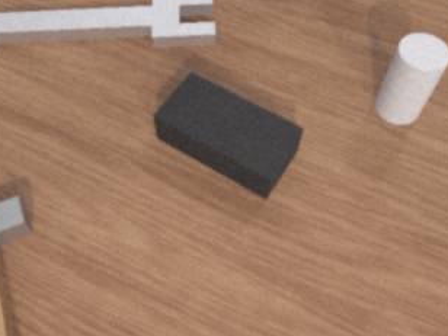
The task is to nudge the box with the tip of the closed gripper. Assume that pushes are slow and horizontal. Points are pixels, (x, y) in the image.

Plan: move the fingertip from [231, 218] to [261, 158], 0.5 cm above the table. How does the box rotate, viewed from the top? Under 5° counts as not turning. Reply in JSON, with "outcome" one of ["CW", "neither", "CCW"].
{"outcome": "CCW"}
